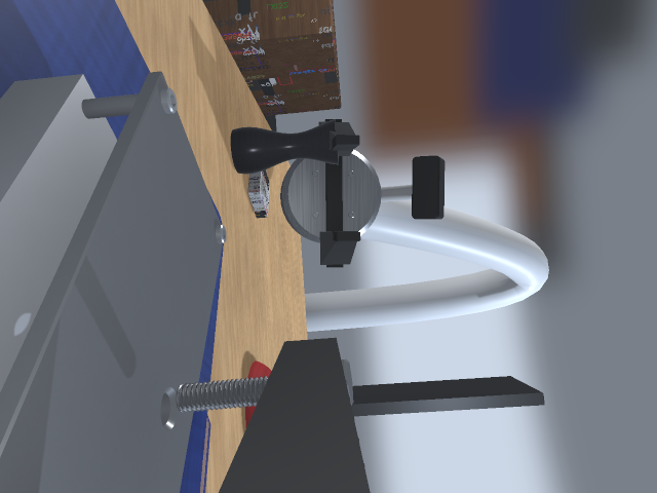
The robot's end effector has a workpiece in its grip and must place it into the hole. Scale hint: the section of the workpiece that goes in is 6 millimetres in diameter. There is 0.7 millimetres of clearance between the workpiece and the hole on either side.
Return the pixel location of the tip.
(181, 398)

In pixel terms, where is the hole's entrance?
(169, 408)

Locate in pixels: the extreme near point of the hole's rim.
(162, 409)

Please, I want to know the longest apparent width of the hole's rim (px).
33

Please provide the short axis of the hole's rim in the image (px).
12

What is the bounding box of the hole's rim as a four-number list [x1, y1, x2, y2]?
[162, 392, 175, 425]

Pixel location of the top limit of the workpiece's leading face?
(181, 384)

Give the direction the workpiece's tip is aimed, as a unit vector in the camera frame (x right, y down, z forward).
[-0.99, 0.12, 0.11]

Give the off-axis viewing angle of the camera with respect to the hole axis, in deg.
68

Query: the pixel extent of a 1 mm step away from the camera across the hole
1.7

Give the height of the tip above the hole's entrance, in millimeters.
7.2

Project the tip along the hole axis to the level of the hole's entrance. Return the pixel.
(148, 400)

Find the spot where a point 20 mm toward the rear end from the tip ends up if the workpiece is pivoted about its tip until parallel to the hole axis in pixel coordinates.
(274, 392)

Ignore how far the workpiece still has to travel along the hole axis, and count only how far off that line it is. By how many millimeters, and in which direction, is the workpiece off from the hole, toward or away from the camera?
11.2 mm toward the camera

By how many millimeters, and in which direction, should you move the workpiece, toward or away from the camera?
11.2 mm away from the camera

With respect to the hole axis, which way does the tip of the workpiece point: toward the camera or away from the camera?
away

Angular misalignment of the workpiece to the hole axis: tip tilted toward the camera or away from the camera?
away

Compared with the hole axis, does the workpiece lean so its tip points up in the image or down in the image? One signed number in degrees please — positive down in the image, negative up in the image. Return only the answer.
1

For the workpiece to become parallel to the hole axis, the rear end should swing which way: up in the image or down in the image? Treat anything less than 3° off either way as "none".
none

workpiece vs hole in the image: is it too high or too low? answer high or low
high

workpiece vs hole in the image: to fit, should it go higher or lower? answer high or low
low
